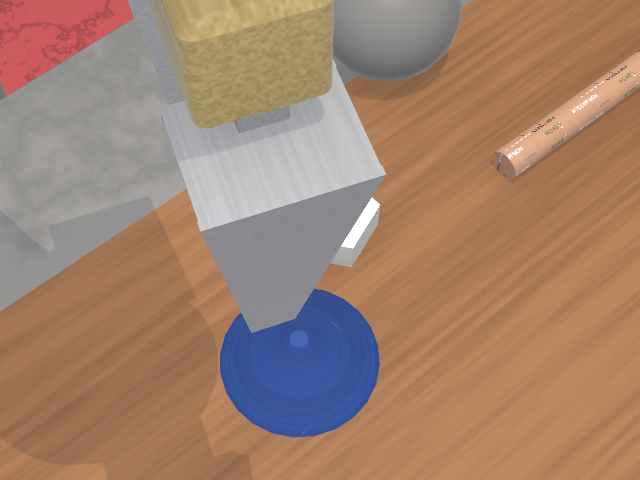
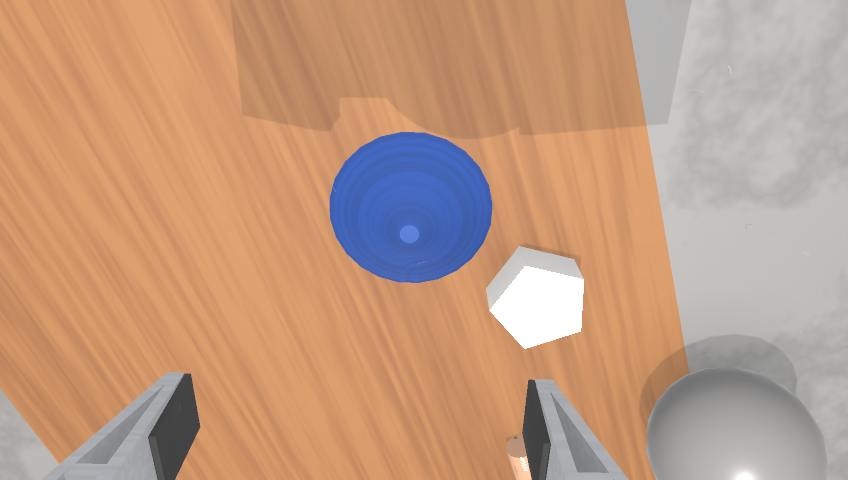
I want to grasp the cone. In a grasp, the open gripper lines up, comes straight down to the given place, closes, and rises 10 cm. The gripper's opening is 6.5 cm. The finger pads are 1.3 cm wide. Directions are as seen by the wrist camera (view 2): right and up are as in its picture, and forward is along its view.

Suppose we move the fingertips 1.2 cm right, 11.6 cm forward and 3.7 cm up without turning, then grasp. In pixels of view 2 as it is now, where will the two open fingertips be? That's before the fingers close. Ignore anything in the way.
(339, 226) and (505, 229)

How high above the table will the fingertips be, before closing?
3.0 cm

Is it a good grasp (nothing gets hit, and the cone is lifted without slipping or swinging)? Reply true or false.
false
